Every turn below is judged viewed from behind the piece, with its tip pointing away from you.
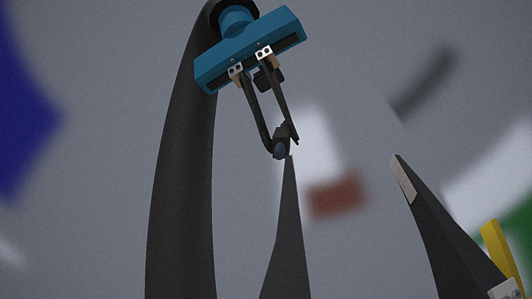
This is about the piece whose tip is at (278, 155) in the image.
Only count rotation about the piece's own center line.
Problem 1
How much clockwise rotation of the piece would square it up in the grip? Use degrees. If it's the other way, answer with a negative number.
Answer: 28

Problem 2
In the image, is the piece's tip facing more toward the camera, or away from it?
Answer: Toward

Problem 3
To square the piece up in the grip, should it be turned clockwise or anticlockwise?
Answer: Clockwise
